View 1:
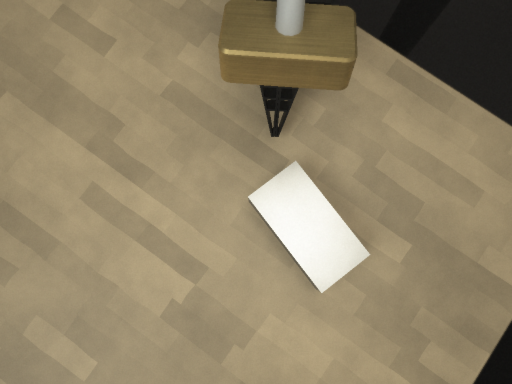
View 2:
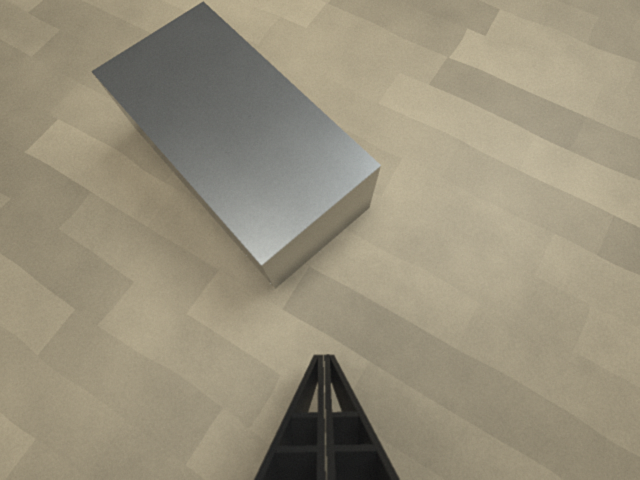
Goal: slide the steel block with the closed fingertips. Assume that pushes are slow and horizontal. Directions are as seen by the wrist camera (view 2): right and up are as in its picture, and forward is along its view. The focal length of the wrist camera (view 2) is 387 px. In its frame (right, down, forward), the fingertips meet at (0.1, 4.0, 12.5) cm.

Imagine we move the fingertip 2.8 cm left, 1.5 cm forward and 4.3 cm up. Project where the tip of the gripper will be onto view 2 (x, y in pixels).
(245, 232)

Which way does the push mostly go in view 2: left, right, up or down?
up

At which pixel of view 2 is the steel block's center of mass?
(239, 144)

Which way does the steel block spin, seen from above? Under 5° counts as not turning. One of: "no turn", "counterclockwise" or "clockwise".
clockwise
